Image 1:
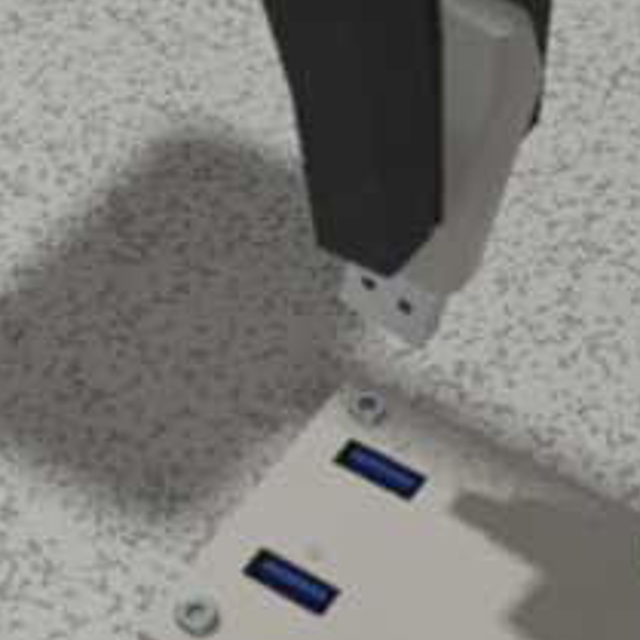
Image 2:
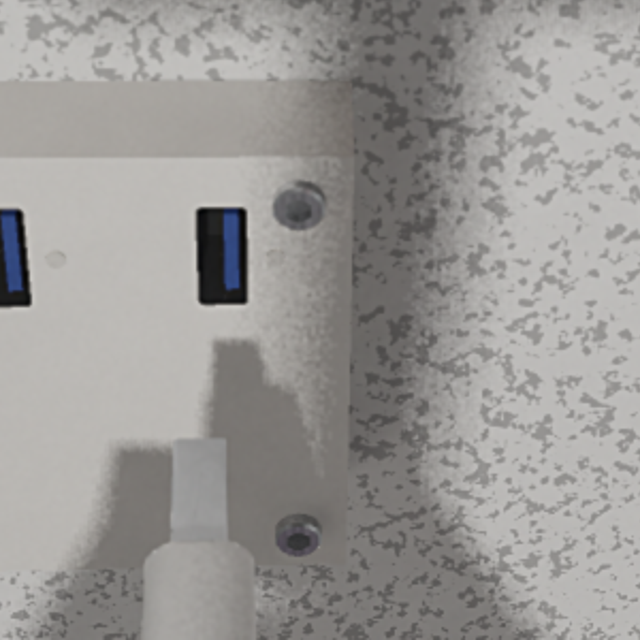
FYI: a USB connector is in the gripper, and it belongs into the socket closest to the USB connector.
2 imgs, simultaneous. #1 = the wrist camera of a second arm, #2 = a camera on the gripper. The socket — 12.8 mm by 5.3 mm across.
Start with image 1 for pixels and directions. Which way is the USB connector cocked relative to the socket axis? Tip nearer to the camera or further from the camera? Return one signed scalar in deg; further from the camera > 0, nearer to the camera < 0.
0.8
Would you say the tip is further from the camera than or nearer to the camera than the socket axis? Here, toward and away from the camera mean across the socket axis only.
nearer
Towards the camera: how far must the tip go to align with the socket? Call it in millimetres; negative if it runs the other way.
-1
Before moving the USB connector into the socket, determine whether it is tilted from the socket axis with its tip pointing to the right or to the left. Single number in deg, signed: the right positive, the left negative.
-7.1
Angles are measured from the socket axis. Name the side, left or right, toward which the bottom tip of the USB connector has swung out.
left
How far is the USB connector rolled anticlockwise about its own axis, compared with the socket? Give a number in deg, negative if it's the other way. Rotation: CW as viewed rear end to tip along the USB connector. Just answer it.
-3.2
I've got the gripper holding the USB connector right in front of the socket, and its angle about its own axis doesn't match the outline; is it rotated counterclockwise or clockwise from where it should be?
It's rotated 3.2° clockwise from where it should be.
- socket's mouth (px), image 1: x=379, y=469
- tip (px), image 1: x=388, y=316
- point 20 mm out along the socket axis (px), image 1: x=388, y=374
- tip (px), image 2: x=198, y=481
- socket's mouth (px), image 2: x=222, y=257
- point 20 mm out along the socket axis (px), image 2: x=213, y=392
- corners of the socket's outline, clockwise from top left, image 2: x=194, y=207, x=247, y=206, x=249, y=305, x=197, y=305
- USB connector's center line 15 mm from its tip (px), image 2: x=197, y=631
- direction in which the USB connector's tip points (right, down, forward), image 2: [-0.11, -0.60, 0.79]
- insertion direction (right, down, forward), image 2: [-0.07, -0.51, 0.86]
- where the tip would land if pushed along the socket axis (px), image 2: x=213, y=254
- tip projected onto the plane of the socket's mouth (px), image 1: x=374, y=472
